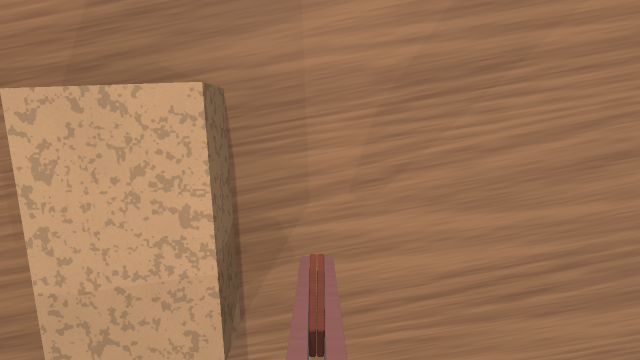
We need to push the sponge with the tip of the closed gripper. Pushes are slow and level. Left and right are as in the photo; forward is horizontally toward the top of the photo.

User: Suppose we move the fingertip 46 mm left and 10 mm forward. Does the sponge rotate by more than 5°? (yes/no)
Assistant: no
